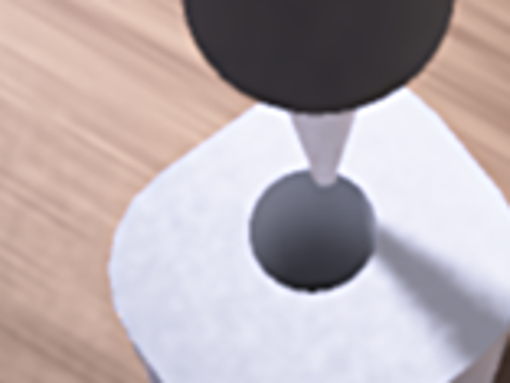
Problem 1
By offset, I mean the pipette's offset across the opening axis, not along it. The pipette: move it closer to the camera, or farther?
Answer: Closer
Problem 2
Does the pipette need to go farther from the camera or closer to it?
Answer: Closer to the camera, by 3.7 mm.
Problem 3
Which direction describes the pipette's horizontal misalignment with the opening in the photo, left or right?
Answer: Right
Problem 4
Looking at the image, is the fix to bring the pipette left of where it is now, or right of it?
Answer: The fix is to bring it left.
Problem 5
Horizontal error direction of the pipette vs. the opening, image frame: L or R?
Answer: R
